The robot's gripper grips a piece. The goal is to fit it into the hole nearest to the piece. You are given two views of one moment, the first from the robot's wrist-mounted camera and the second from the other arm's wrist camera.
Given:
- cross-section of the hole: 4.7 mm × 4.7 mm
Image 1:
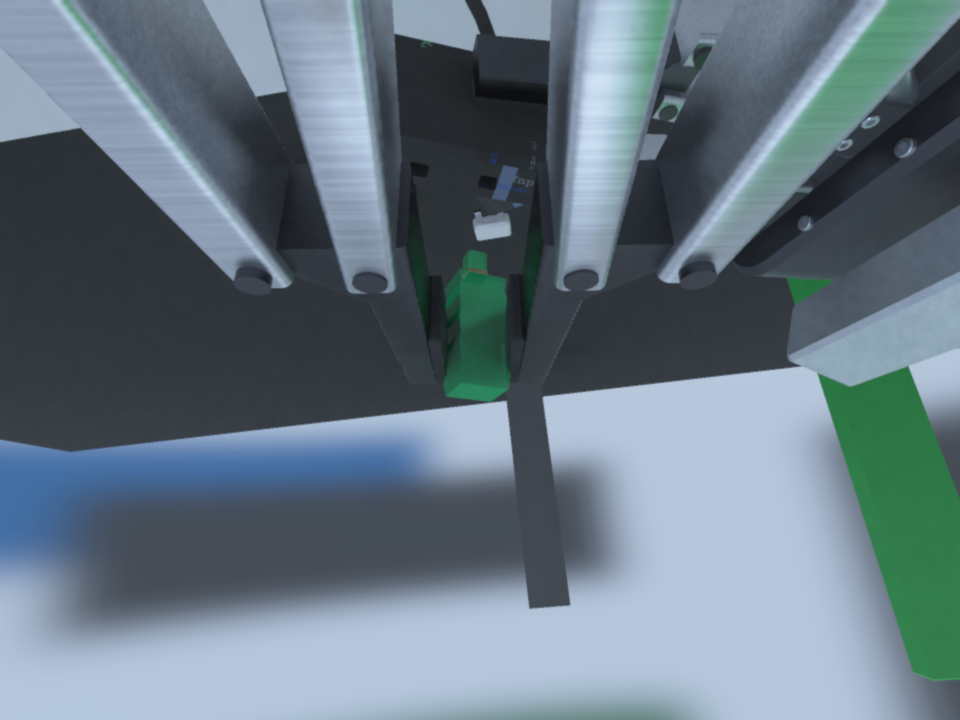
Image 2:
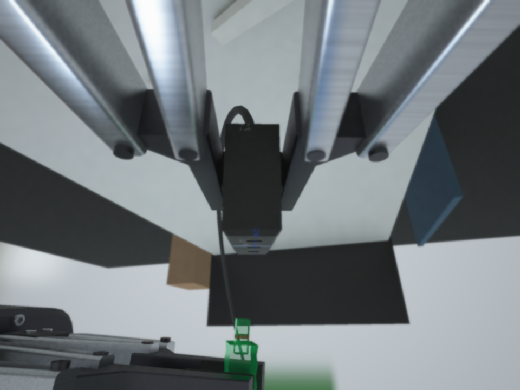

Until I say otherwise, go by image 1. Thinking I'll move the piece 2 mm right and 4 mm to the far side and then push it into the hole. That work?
No. Tilt the piece's rear end 4.4° left, pivoting on its leading end. Twist it 11.8° counterclockwise, as seen from its rear end. Then make that move, and guide it straight in.
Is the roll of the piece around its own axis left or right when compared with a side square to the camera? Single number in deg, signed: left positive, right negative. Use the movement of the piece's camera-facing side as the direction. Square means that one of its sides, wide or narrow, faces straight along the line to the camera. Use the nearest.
-23.1
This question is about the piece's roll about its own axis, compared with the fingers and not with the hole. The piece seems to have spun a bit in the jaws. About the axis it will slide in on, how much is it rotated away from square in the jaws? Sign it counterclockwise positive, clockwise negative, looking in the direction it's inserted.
-23.2°
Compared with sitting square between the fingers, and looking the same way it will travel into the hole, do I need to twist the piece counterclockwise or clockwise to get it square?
counterclockwise
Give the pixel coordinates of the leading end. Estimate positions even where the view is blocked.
(474, 256)
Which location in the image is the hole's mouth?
(488, 182)
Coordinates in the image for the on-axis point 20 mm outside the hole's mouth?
(483, 252)
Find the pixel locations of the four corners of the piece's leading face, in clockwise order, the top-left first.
(469, 249), (487, 253), (480, 263), (461, 259)
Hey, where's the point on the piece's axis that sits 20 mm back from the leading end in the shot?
(475, 337)
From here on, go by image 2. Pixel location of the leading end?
(242, 319)
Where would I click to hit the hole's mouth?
(253, 247)
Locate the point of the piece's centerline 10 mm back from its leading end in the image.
(240, 352)
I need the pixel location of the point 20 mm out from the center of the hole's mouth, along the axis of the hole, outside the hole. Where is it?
(253, 308)
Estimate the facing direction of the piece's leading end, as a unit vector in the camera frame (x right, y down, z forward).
[0.04, -0.93, 0.36]
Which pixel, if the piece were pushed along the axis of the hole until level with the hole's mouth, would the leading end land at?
(243, 248)
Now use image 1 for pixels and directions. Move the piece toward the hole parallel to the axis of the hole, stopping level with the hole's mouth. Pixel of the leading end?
(481, 171)
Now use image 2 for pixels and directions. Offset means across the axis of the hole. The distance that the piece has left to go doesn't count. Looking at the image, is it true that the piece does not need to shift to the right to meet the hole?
No
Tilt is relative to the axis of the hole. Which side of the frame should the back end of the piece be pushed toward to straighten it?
Right
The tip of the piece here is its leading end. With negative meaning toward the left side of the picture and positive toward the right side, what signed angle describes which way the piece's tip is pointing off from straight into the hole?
+2.7°
